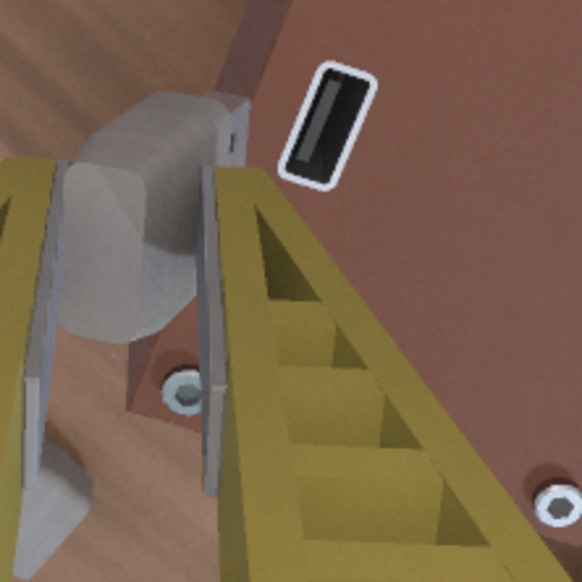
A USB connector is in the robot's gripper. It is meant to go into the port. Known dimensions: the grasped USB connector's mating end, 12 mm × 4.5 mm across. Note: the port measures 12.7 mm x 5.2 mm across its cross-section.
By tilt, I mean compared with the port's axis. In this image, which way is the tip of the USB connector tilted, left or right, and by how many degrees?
Right, 19 degrees

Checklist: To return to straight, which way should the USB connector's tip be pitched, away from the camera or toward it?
The tip should be pitched 12° toward the camera.

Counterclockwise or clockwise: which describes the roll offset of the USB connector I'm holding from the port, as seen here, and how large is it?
Counterclockwise, 17°.

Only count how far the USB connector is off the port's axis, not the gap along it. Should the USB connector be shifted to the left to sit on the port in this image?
No

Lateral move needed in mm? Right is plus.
10.7 mm

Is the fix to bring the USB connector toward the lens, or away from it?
Away from the lens, 2.8 mm.
